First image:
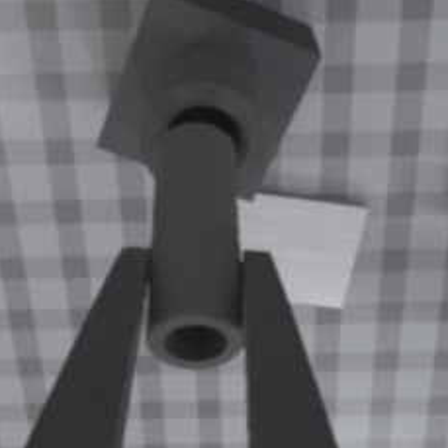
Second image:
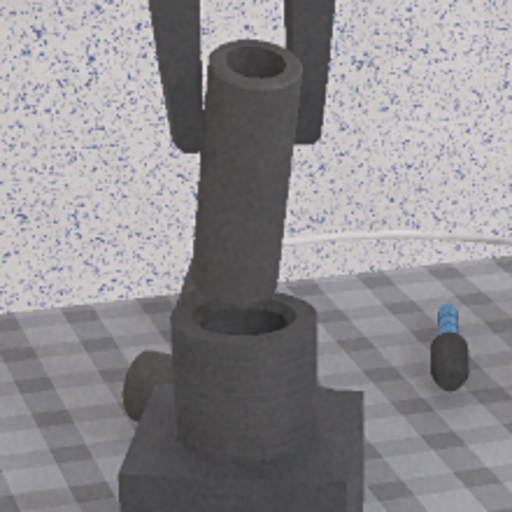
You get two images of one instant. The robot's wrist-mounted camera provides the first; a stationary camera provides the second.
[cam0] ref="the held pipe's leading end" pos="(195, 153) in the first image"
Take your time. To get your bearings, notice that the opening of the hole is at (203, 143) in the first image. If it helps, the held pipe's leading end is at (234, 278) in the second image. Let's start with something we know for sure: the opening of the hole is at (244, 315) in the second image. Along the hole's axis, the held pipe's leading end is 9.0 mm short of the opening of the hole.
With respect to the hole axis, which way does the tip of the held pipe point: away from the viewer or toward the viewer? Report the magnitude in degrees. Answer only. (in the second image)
away, 16°
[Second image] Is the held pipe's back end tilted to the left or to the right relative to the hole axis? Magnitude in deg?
right, 6°
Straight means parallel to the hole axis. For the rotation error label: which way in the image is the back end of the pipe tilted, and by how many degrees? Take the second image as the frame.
Right, 6°
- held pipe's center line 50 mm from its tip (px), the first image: (195, 314)
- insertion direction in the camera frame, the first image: [0.01, -0.46, 0.89]
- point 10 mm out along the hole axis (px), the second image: (243, 275)
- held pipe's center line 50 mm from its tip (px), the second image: (252, 91)
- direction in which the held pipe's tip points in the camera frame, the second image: [-0.15, 0.75, 0.65]
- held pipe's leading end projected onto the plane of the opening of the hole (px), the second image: (235, 314)
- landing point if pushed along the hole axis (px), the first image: (196, 138)
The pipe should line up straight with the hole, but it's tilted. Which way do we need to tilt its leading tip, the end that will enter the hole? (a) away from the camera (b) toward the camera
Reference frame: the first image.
a
